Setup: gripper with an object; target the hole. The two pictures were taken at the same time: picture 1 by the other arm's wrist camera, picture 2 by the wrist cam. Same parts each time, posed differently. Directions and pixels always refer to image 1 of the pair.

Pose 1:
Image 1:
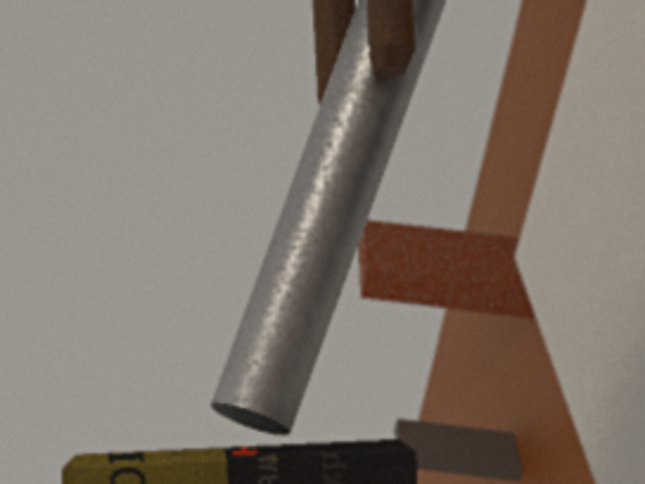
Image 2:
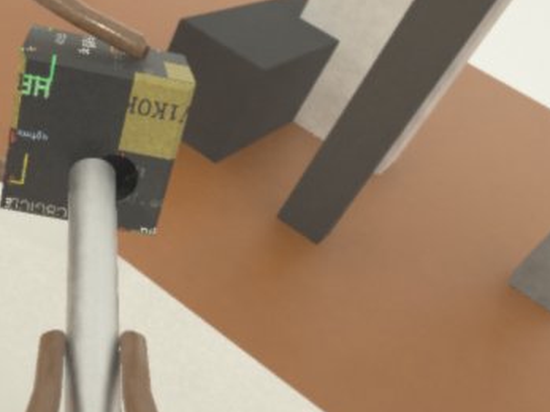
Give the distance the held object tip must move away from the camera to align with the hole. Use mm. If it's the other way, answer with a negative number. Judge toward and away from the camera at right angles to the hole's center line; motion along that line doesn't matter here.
5.5
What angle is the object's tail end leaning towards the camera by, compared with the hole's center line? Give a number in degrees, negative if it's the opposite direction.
-10

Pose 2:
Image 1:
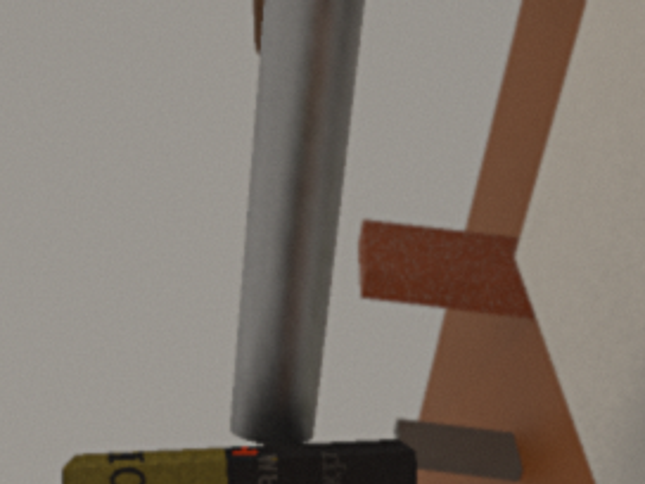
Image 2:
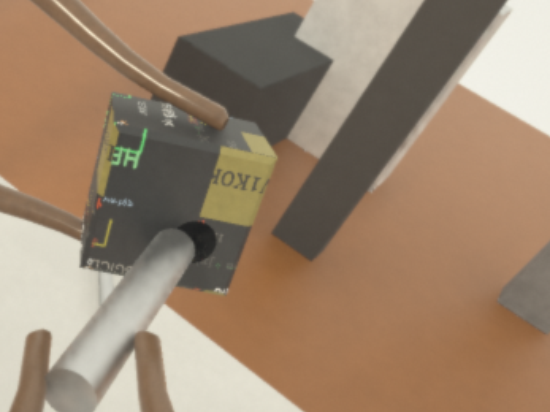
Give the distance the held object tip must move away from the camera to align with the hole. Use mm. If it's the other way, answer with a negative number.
4.4
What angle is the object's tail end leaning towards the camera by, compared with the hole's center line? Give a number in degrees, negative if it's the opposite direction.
21

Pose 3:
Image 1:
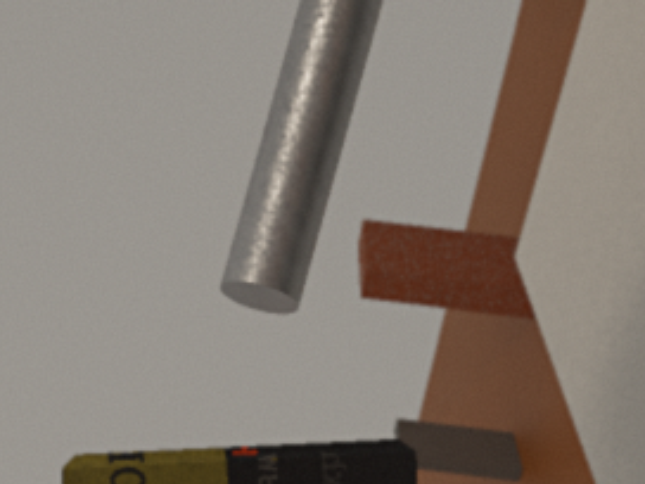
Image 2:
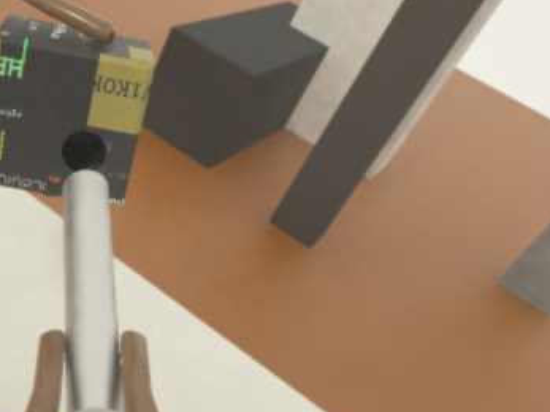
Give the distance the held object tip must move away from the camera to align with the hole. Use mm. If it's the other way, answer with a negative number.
-1.4
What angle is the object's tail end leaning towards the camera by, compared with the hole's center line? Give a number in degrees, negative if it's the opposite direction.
-9

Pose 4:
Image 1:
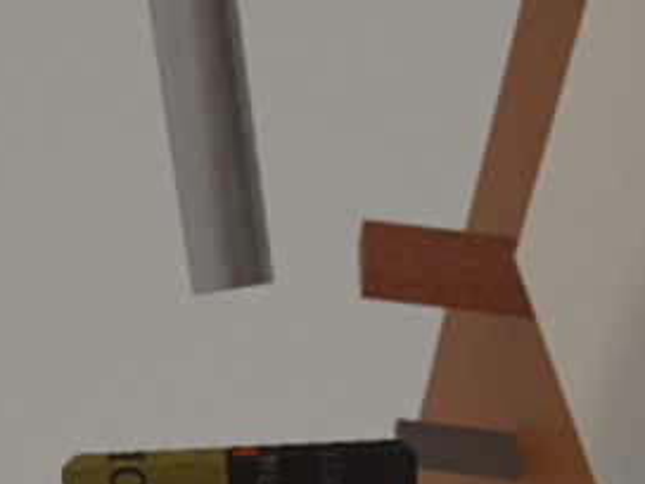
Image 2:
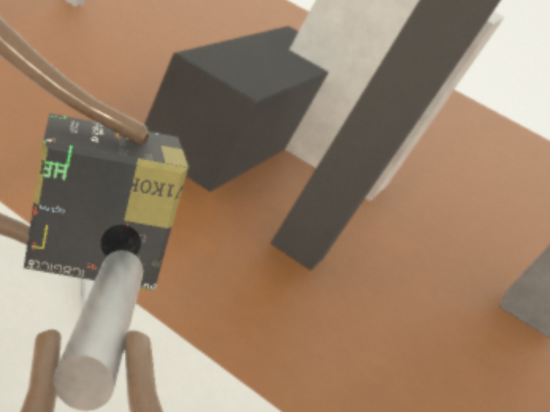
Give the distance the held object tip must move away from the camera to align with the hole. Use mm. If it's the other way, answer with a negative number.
0.8
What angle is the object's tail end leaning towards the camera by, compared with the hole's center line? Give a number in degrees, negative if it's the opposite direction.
10

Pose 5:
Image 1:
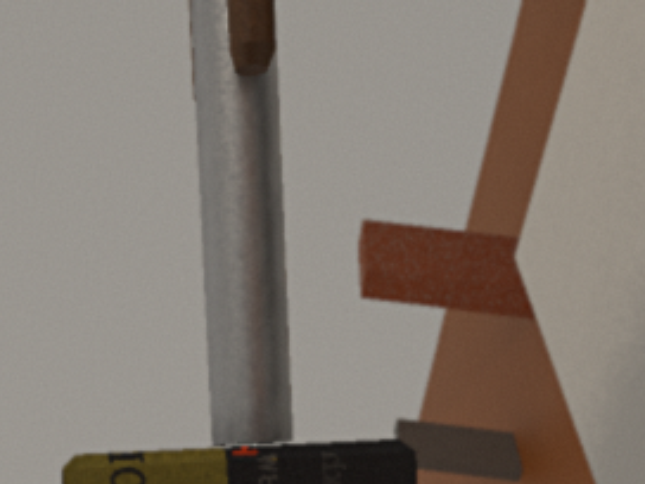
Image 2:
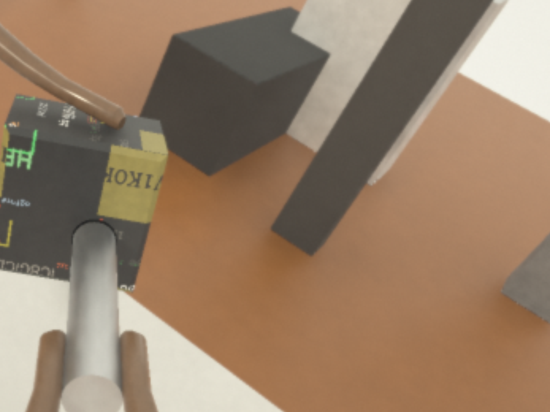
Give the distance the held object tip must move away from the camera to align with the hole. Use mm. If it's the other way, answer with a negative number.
0.0
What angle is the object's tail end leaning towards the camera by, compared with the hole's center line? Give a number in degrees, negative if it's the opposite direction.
0

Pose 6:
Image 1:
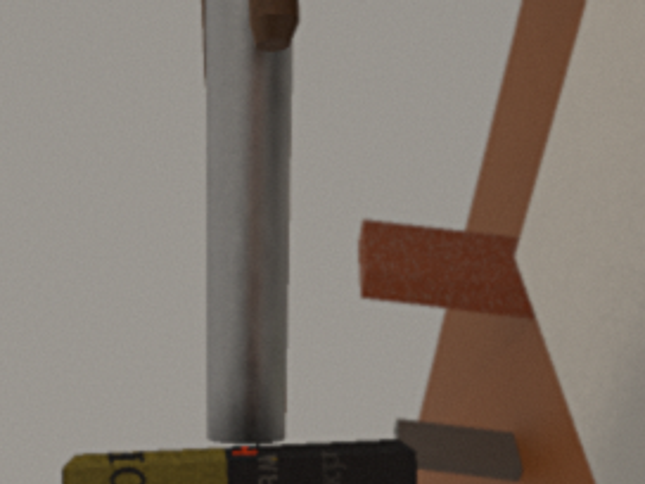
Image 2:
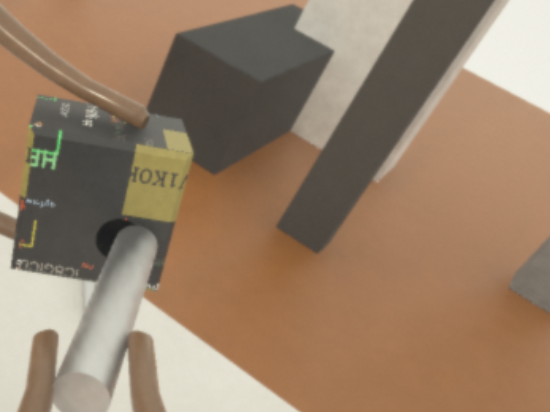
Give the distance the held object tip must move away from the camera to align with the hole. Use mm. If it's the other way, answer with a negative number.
-4.2
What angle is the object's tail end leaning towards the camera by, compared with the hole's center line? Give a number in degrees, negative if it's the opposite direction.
11
